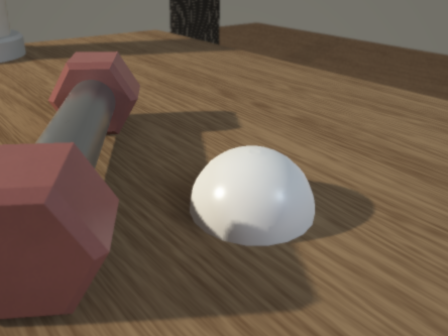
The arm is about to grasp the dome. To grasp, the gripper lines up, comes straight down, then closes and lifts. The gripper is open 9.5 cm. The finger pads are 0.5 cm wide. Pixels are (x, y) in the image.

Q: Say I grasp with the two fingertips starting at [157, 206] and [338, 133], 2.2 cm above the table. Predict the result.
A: It slips out as the fingers close.
